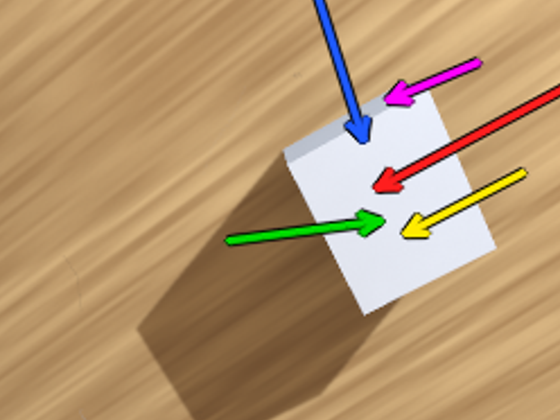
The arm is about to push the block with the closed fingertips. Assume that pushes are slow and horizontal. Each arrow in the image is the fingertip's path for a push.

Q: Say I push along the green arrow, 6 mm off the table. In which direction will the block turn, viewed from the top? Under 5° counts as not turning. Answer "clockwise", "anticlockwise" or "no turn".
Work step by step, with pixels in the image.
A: The push goes from [229, 240] to [379, 221].
In the image, it goes mostly right.
The center of mass is at [383, 196]. Projected to the push's height, it's at [377, 189].
The push's line passes below the center of mass.
Pushing right, below the center of mass, turns it counterclockwise.
Answer: anticlockwise
